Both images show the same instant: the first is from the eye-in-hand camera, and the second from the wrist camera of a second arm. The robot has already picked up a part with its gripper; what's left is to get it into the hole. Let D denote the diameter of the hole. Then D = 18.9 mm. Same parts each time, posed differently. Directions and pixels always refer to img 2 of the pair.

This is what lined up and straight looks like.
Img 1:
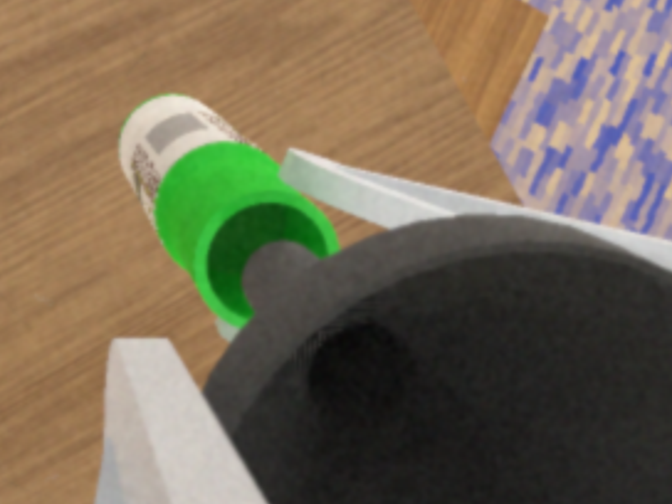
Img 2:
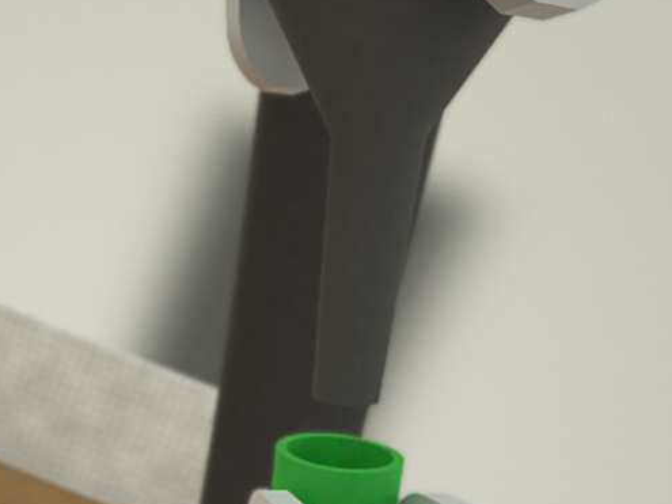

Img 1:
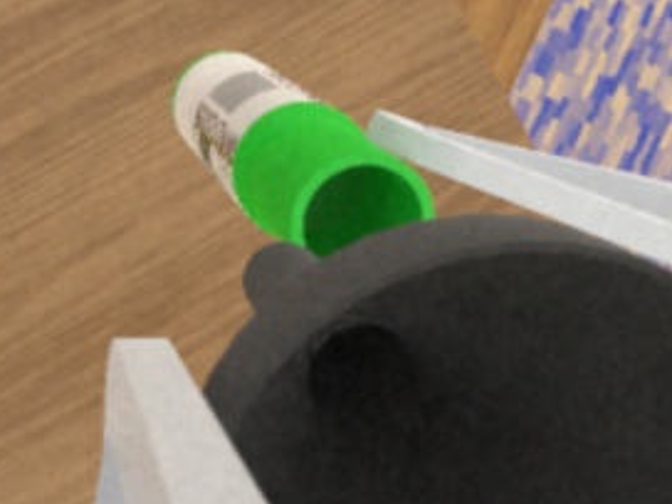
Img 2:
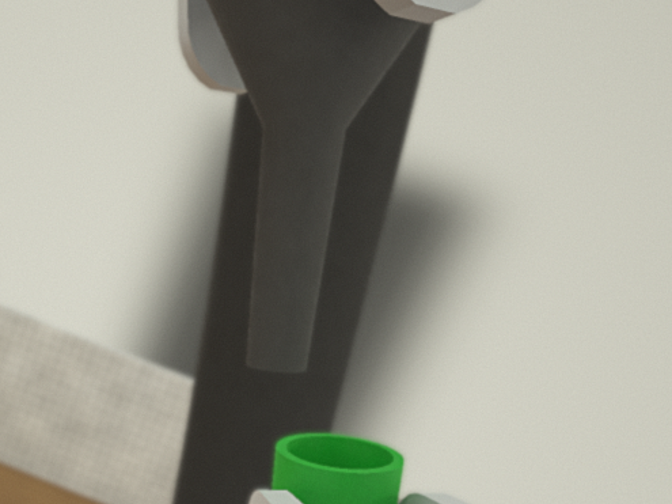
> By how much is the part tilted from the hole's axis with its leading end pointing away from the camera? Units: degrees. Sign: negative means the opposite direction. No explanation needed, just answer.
-2
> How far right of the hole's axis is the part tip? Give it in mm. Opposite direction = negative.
-13.0
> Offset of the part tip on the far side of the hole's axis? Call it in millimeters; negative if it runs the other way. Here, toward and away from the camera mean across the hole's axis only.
+9.4
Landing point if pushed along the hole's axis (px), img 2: [270, 430]
